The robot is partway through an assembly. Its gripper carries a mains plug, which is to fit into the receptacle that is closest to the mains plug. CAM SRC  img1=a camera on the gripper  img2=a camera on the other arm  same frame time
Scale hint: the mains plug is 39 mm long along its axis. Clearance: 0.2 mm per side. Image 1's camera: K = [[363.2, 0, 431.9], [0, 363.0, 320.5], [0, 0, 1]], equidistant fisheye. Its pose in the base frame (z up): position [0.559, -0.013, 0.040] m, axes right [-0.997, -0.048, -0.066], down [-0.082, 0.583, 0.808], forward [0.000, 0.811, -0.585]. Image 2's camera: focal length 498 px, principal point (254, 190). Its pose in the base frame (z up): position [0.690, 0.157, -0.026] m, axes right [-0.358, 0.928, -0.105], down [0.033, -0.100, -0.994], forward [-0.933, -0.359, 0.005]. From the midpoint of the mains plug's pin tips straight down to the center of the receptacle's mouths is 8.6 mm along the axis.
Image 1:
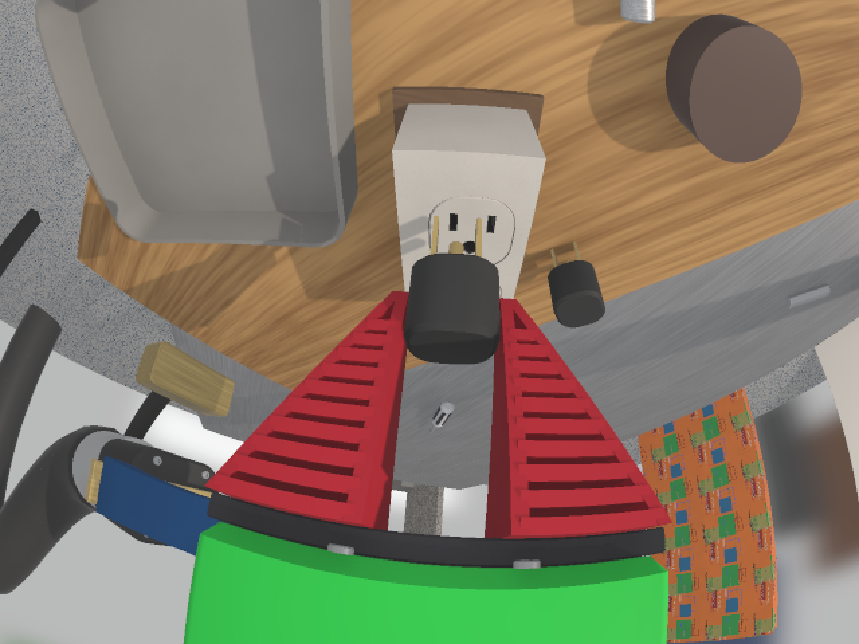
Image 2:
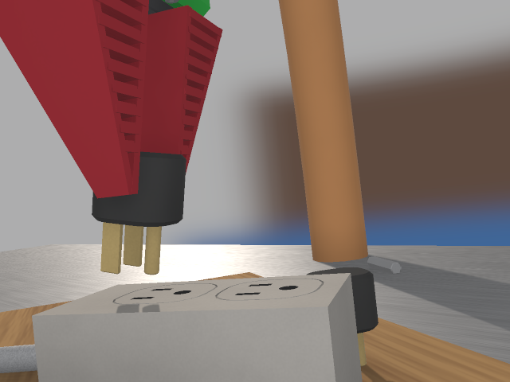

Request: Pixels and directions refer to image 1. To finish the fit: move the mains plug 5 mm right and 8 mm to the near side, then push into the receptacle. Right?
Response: Not yet. That move goes the wrong way. Swing the mains plug's back end 10.6° to the near side, pivoting on its tip. Shift the mains plug 5 mm right and 8 mm to the far side. Then guide it straight in.

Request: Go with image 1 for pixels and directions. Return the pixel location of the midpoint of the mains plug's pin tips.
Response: (456, 233)

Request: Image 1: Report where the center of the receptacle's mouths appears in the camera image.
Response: (471, 234)

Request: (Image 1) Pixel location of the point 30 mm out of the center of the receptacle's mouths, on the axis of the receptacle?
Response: (471, 302)

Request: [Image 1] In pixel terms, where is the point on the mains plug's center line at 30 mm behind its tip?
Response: (452, 319)

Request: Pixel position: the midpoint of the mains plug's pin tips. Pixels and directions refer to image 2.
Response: (135, 271)

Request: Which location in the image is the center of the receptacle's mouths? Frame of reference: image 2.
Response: (166, 293)

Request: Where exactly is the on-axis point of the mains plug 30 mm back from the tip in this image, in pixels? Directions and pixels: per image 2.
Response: (140, 179)

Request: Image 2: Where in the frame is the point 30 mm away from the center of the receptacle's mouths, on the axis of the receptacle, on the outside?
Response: (156, 202)

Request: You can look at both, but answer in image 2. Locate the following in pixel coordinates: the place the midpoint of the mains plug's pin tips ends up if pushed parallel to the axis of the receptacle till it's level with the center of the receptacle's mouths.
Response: (138, 297)

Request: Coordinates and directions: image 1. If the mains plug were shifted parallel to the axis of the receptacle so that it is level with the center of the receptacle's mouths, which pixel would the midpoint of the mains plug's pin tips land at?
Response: (457, 217)

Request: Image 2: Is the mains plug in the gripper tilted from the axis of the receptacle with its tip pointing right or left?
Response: Left

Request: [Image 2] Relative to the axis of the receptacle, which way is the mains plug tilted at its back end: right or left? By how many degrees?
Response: Right, 8.9°
